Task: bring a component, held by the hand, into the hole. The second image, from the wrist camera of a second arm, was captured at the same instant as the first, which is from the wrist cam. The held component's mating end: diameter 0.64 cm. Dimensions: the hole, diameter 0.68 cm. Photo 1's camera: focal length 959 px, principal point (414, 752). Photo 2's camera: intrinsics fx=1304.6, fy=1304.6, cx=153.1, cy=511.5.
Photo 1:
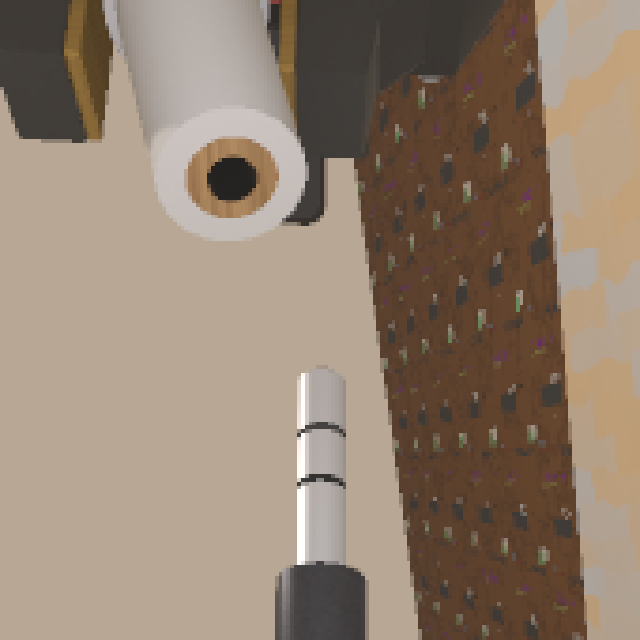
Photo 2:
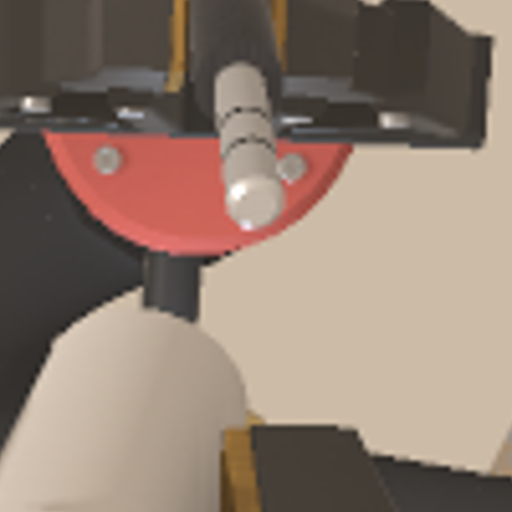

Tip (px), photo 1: (322, 378)
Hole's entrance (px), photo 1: (232, 179)
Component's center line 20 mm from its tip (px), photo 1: (322, 511)
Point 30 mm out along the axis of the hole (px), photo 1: (280, 362)
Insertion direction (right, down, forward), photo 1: [-0.25, -0.93, 0.28]
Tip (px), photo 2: (256, 207)
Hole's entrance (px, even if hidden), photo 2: (145, 397)
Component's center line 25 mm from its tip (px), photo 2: (241, 103)
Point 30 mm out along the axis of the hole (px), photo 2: (202, 247)
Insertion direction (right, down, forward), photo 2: [-0.21, 0.64, -0.74]
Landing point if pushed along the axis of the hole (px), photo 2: (210, 344)
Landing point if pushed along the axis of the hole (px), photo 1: (278, 219)

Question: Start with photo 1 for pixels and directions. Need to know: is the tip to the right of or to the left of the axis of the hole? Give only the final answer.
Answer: Right

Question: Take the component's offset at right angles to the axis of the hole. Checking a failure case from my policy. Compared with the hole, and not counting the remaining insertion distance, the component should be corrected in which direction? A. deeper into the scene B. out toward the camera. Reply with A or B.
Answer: B

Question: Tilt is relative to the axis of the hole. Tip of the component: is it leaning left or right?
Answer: Right.

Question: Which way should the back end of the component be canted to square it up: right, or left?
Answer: It should be canted right.

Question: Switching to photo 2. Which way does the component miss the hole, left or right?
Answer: right

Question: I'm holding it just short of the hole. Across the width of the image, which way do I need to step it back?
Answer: To the left.
